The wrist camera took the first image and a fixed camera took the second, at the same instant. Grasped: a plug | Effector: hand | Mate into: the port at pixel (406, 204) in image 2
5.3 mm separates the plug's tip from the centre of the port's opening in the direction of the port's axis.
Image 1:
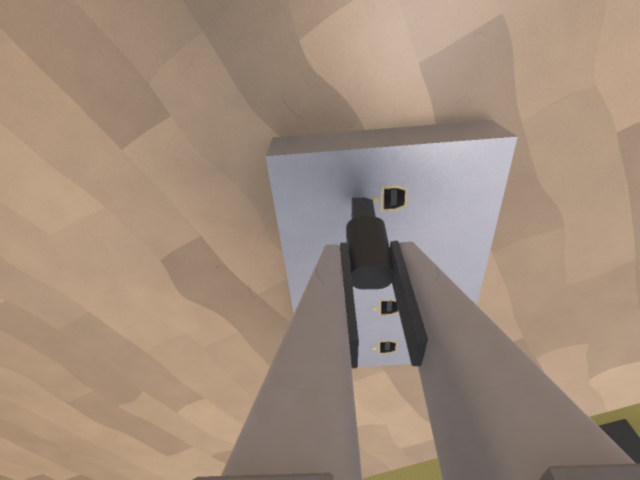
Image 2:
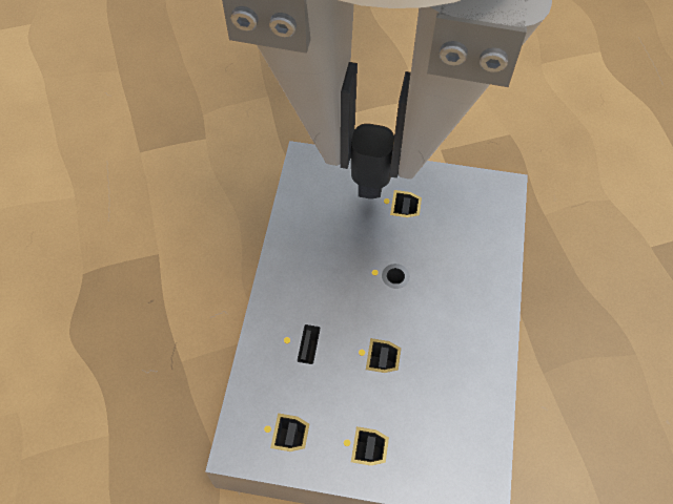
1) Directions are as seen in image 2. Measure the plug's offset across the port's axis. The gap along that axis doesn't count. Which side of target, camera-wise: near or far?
Far.

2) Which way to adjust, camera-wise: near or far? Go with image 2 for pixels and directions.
Near.

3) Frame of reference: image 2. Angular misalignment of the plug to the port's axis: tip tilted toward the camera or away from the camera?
Away

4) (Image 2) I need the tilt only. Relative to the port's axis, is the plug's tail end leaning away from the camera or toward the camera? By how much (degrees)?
Toward, 10°

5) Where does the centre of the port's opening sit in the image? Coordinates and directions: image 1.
[394, 198]

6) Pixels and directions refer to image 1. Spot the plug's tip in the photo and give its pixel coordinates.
[361, 205]

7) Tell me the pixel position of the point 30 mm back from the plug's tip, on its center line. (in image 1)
[370, 269]

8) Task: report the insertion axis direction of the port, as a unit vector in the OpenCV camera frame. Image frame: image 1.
[-0.01, -0.57, 0.82]

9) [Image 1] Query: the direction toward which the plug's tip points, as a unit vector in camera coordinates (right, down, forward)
[-0.01, -0.71, 0.71]

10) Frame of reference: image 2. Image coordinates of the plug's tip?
[371, 188]

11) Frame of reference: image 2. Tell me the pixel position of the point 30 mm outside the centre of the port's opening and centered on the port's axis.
[415, 150]

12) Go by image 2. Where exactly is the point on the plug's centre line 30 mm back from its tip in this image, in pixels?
[372, 145]

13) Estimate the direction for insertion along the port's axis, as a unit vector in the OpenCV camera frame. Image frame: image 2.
[-0.01, 0.49, 0.87]

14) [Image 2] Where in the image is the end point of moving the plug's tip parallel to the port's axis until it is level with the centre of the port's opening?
[370, 197]

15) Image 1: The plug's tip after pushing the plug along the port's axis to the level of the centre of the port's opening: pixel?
[360, 199]
